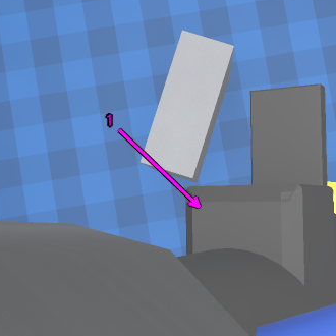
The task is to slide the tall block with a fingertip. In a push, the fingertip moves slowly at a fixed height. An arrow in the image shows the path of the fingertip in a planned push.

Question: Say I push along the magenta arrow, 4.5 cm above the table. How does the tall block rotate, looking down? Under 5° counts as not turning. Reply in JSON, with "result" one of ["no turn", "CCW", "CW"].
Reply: {"result": "CCW"}
